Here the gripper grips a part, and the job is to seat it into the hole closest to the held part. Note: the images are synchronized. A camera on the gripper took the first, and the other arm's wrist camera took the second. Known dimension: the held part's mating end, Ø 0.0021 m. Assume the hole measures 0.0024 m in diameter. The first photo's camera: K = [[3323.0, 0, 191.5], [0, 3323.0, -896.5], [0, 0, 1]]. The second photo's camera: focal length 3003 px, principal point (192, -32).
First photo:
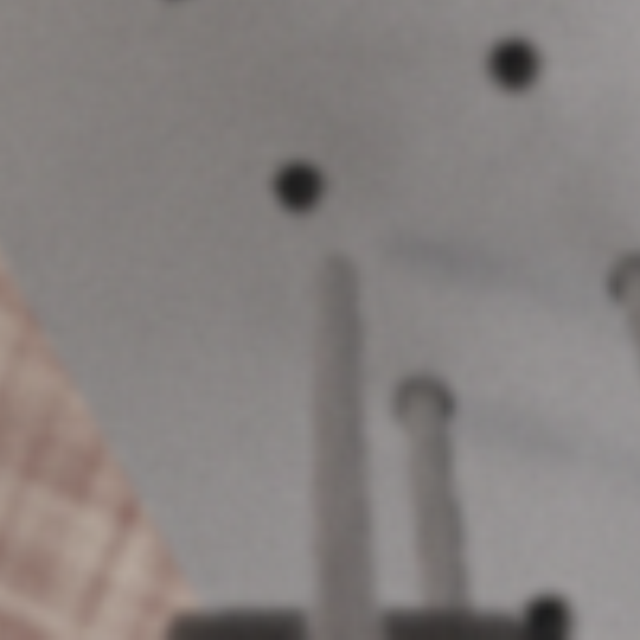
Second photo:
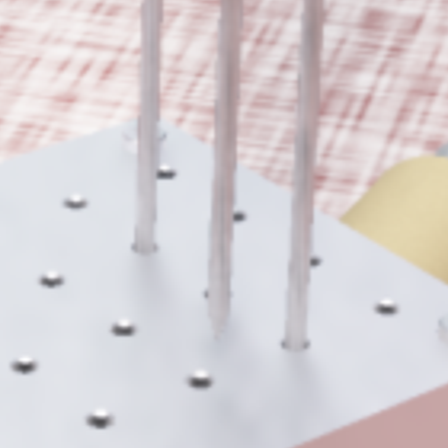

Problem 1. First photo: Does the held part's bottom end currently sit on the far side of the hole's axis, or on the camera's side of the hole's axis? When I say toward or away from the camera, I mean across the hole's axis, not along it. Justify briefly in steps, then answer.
The first photo: leading end at (334, 251), hole at (298, 189)
The second photo: leading end at (217, 340), hole at (200, 380)
Let g be the gap along the axis, d the offset away from the first photo's camera, and s the offset to the right in the first photo
s ≈ 1.5 mm
In the first photo it looks 2.8 mm out along the axis: 0.31 g + 0.95 d - 0.01 s = 2.8
In the second photo it looks 3.8 mm out along the axis: 0.86 g + 0.12 d + 0.5 s = 3.8
Solving: g = 3.3 mm, d = 1.9 mm
=> far side
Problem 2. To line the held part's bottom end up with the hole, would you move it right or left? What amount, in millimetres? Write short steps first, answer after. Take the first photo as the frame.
Leading end at (334, 251), hole at (298, 189)
Gap along the axis ≈ 3.3 mm
Pushed straight in, it lands at (332, 226)
Its miss has a component of 31.8 px right
Scale that way ≈ 21.35 px/mm
Offset = 31.8 / 21.35 = 1.5 mm
=> 1.5 mm left
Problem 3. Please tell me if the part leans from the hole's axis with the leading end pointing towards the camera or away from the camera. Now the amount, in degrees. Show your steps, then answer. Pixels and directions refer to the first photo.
Leading end at (334, 251)
30 mm back along its center line: (343, 536)
If it were straight, that would be at (351, 536)
The difference has a component of 0.8 px towards the camera
At about 27.13 px/mm, that's 0.8 / 27.13 = 0.0 mm
Its rear end leans asin(0.0 / 30) = 0° that way
=> 0 degrees
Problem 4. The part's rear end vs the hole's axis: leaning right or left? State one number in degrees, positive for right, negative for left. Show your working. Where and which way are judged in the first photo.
Leading end at (334, 251)
30 mm back along its center line: (343, 536)
If it were straight, that would be at (351, 536)
The difference has a component of 8.8 px left
At about 27.18 px/mm, that's 8.8 / 27.18 = 0.3 mm
Its rear end leans asin(0.3 / 30) = 1° that way, so its leading end points right
=> -1
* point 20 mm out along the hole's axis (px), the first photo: (304, 351)
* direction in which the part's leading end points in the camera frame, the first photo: [0.03, 0.00, 1.00]
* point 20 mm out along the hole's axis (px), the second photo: (207, 189)
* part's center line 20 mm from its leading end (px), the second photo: (225, 149)
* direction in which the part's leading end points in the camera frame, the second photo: [-0.03, 0.91, 0.40]
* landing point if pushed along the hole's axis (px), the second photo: (215, 371)
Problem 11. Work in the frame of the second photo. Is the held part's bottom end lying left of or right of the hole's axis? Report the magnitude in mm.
1.4 mm right
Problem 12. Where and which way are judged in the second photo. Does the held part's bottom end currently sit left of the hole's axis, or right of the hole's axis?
right
